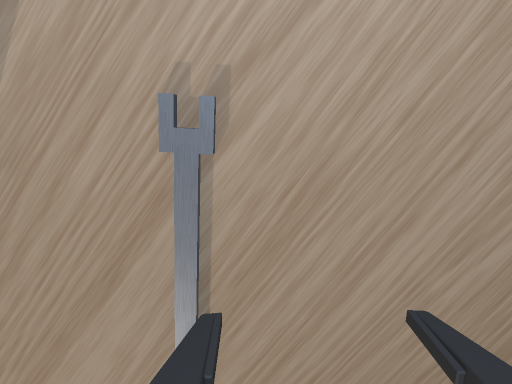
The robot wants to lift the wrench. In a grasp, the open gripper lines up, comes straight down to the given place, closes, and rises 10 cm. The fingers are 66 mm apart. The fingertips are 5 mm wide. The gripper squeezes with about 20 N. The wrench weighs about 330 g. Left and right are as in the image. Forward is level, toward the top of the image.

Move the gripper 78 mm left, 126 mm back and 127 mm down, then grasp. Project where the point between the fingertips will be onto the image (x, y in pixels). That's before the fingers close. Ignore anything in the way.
[186, 353]

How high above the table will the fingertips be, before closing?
6 mm

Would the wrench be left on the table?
Yes.

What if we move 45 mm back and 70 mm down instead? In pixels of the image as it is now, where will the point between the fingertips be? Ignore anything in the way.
[287, 307]

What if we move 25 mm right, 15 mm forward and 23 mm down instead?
[364, 251]

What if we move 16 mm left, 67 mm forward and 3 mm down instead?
[272, 126]

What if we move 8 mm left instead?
[291, 316]
